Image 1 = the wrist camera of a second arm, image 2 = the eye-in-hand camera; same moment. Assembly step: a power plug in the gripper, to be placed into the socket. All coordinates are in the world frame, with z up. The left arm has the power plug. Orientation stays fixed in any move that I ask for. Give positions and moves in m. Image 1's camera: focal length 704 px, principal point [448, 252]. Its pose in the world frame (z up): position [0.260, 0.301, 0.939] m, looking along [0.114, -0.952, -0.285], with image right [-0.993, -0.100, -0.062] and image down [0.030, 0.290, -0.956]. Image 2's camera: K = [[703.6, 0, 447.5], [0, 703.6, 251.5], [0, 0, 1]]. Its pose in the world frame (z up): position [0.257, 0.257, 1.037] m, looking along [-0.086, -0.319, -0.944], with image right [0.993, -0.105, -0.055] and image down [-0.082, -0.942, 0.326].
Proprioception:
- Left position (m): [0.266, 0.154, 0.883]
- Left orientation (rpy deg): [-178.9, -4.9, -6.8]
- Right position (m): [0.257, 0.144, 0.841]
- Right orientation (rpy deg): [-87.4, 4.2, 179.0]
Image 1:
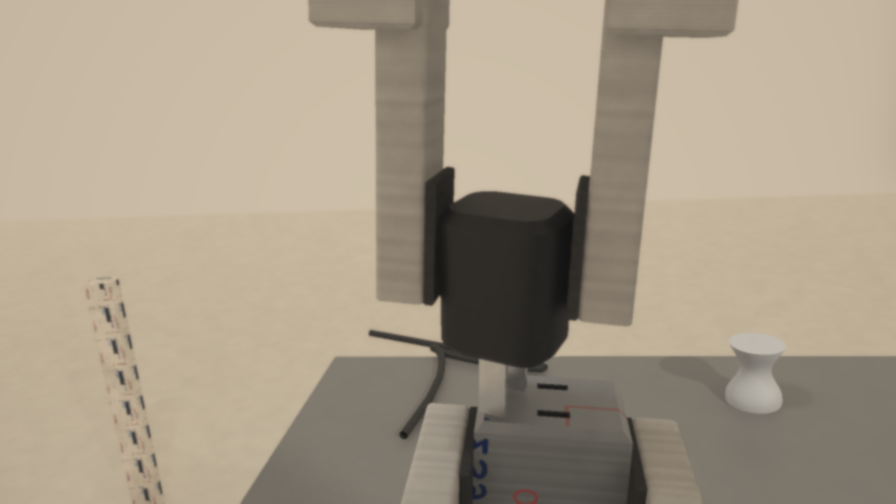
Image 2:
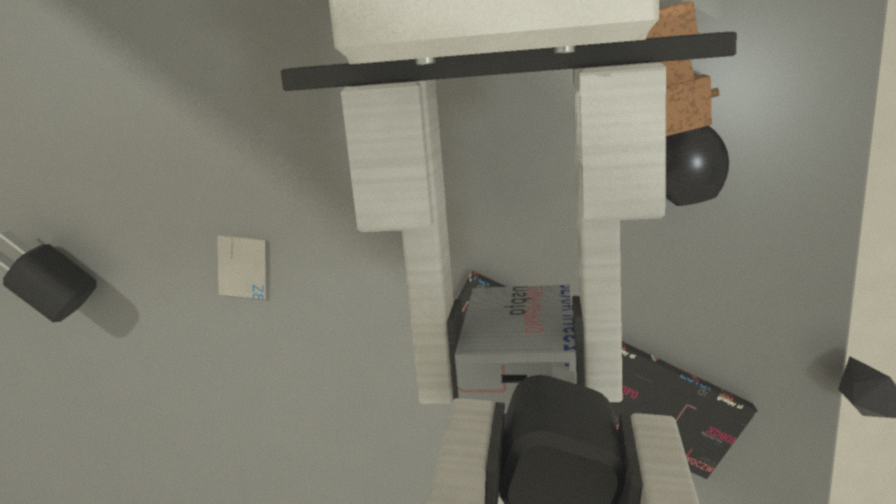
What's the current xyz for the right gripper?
[0.257, 0.144, 0.841]
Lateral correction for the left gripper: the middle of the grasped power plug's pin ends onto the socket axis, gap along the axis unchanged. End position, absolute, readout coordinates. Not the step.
[0.254, 0.151, 0.882]
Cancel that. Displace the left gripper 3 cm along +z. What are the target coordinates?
[0.266, 0.154, 0.913]
